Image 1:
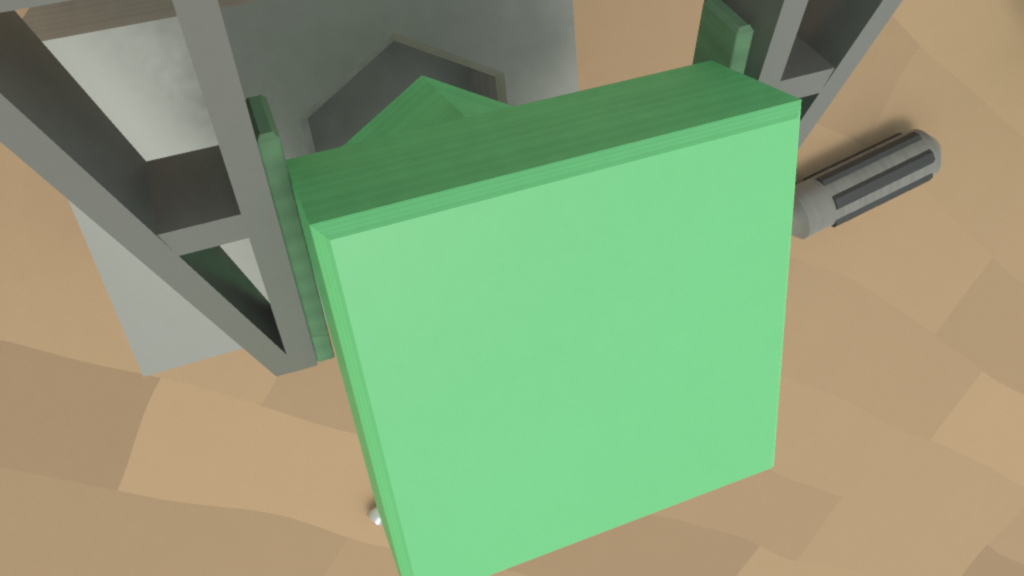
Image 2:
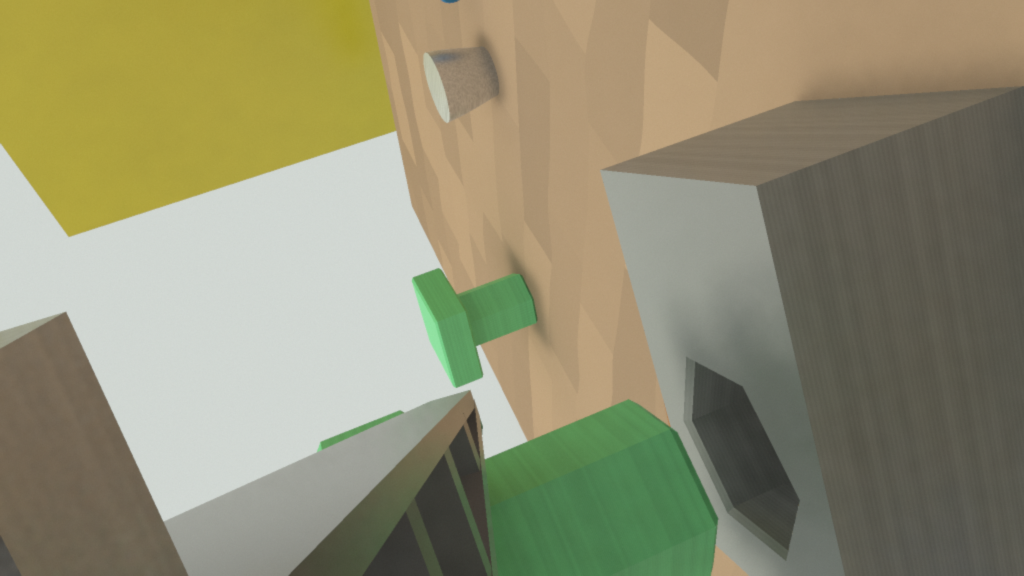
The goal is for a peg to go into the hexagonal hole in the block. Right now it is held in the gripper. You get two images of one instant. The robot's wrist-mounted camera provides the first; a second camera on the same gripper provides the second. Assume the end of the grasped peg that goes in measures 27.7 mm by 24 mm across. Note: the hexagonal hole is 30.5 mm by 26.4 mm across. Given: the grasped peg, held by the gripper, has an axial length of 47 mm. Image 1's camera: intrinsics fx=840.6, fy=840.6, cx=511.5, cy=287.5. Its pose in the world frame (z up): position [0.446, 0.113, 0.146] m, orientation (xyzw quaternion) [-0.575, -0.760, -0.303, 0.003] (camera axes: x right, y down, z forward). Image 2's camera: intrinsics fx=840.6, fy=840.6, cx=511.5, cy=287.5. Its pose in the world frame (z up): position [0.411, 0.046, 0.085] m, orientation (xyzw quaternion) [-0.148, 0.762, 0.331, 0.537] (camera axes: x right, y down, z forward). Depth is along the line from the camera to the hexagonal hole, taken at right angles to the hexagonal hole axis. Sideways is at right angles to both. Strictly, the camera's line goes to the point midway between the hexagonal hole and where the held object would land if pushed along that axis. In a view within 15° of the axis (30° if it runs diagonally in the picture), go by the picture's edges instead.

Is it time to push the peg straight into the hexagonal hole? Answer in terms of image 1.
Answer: Yes. It's lined up and straight, so slide it straight in.

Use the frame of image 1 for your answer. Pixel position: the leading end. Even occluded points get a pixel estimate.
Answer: (436, 177)

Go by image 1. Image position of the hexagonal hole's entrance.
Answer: (415, 151)

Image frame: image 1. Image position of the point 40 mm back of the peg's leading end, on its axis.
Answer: (560, 332)

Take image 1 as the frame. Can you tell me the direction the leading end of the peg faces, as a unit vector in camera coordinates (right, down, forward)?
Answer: [-0.35, -0.46, 0.82]

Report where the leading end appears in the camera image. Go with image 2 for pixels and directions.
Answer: (675, 482)

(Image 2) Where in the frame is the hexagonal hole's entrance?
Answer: (734, 455)

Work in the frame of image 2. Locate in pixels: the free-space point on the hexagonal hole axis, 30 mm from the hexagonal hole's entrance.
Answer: (553, 536)

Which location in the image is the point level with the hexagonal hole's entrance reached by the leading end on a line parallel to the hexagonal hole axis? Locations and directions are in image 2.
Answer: (734, 455)

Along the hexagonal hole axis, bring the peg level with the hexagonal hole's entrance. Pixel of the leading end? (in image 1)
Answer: (416, 152)
